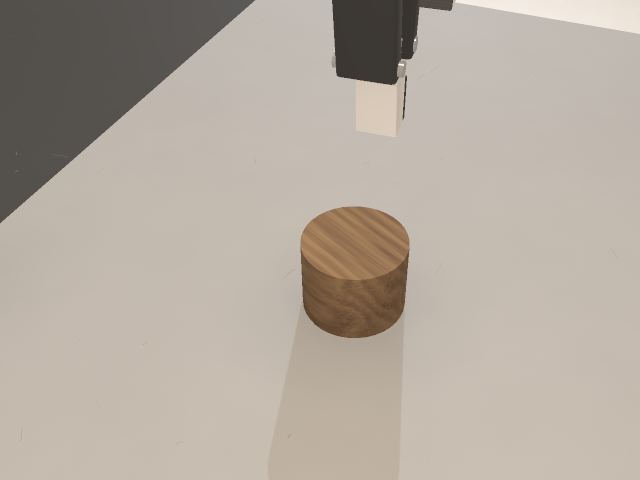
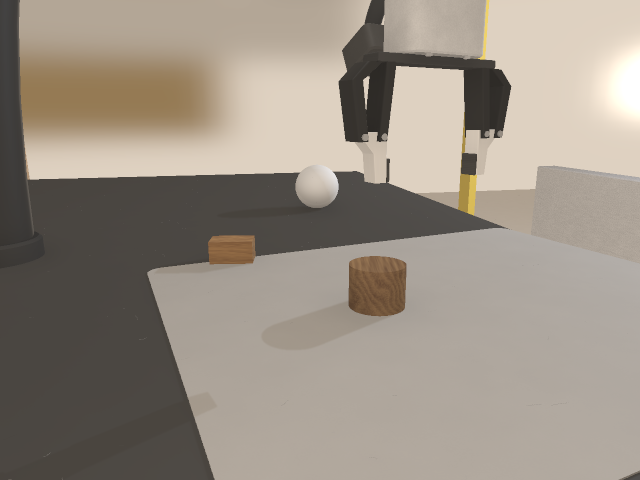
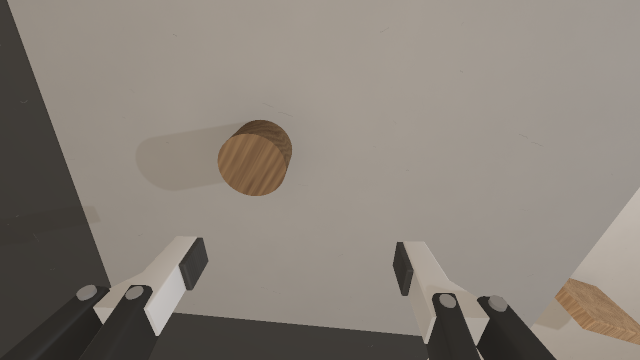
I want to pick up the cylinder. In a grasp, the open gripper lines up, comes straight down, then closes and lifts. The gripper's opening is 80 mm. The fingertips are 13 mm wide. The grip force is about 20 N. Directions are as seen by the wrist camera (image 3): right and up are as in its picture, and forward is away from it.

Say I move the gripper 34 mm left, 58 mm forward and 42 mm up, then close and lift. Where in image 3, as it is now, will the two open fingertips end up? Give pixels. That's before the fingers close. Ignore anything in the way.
(192, 161) and (315, 163)

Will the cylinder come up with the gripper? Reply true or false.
true

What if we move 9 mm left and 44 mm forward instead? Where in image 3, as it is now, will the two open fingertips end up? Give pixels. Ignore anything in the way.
(223, 229) and (358, 232)

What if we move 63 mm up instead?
(206, 101) and (394, 104)

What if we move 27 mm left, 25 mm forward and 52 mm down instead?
(175, 336) and (328, 340)

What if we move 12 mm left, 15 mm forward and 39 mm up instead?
(194, 160) and (359, 162)

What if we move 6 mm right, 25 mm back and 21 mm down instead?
(190, 330) and (433, 337)

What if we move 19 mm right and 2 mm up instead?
(249, 244) and (438, 248)
